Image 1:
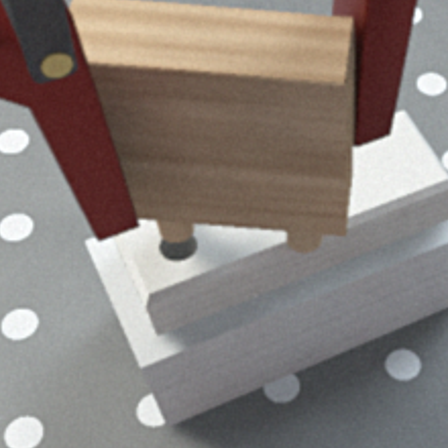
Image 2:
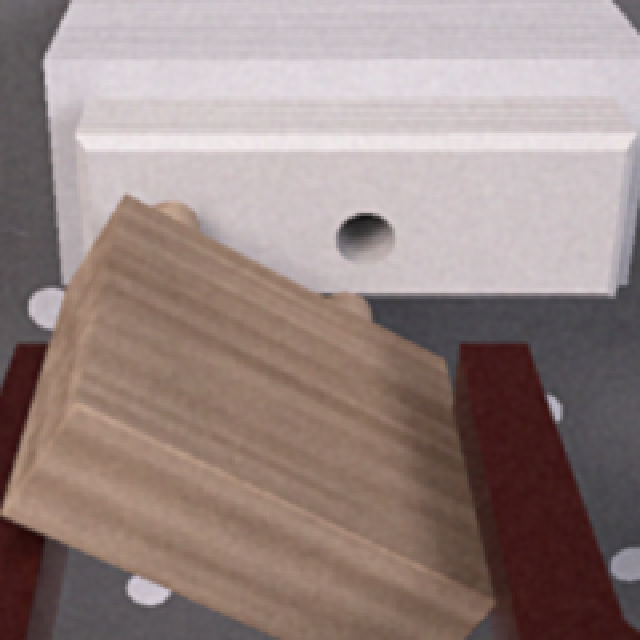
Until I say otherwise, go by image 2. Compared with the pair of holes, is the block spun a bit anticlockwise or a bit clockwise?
clockwise
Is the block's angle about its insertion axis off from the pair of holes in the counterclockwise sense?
No.
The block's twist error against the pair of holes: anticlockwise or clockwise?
The twist error is clockwise.
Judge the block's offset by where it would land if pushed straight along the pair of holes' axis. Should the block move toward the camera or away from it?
toward
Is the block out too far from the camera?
Yes
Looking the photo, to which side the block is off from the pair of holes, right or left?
Left
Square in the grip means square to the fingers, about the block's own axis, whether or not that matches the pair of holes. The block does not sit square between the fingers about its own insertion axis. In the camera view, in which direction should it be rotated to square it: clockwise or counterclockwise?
Counterclockwise
